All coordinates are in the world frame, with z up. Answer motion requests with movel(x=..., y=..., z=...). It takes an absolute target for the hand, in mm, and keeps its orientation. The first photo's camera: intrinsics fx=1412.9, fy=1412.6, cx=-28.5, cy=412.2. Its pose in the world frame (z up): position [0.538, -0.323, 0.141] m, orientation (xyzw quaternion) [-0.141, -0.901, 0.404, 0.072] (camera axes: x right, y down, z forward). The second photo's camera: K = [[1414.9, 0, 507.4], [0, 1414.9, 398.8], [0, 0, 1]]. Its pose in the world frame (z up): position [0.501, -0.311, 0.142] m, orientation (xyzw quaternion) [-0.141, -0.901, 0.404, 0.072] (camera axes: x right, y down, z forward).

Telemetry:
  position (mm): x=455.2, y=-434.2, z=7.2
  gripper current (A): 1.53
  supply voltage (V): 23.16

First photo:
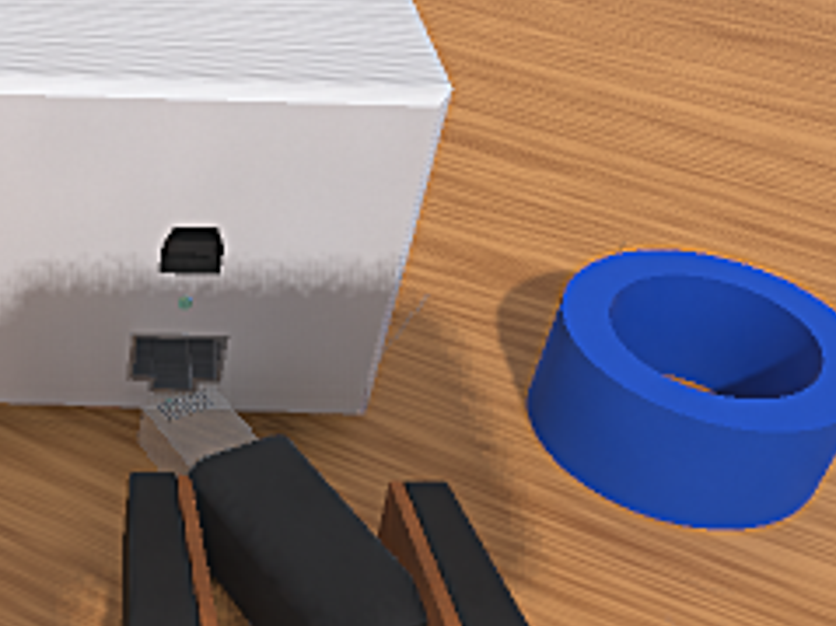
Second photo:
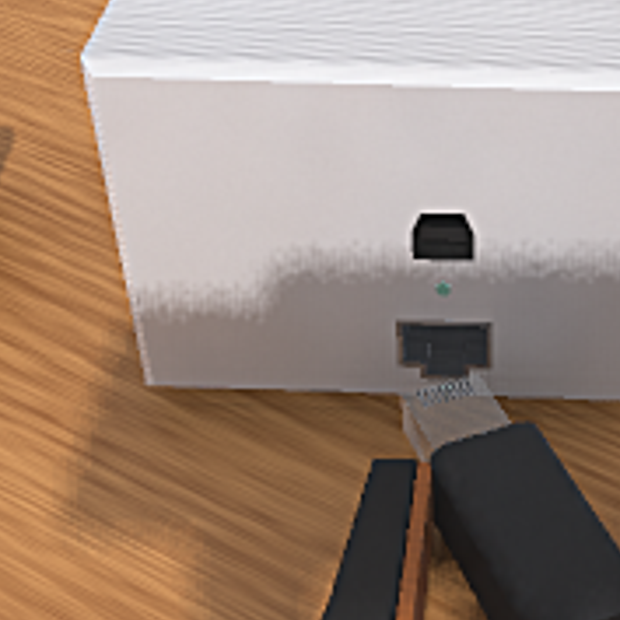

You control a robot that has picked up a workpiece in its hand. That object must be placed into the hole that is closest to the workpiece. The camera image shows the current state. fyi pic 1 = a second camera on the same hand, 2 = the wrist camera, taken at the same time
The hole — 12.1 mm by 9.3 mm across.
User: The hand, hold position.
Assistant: movel(x=455.2, y=-434.2, z=7.2)
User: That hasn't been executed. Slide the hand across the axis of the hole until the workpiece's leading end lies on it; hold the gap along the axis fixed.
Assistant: movel(x=454.9, y=-434.1, z=11.8)
